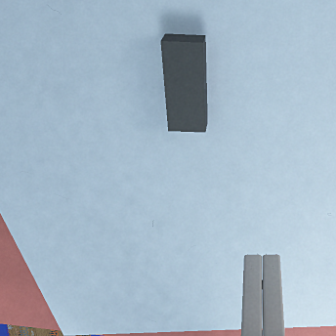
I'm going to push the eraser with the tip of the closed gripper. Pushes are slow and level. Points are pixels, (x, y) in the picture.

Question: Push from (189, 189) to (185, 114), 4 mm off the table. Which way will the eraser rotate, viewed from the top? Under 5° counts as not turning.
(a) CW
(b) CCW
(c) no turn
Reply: c

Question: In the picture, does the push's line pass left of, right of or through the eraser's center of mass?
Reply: Through it

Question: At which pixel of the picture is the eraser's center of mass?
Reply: (186, 85)

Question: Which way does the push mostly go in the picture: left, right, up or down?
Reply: up
